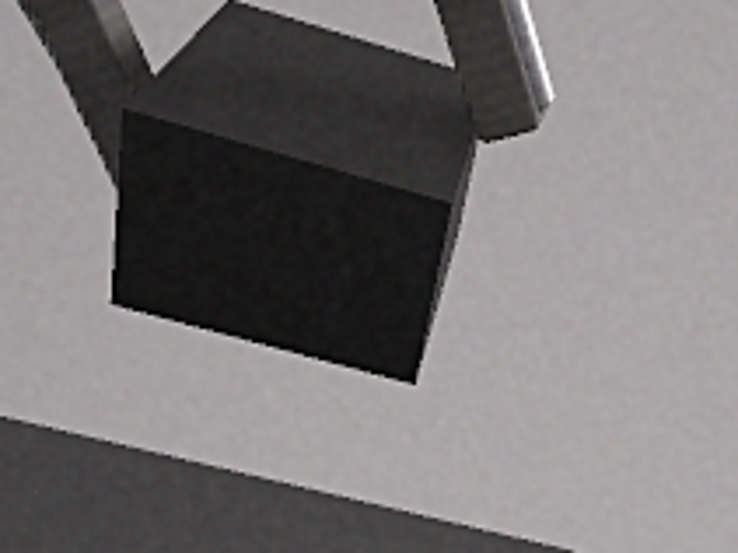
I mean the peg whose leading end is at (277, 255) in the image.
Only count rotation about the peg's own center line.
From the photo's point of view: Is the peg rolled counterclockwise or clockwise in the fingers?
clockwise
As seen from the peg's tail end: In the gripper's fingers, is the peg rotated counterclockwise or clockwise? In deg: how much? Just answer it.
counterclockwise, 32°
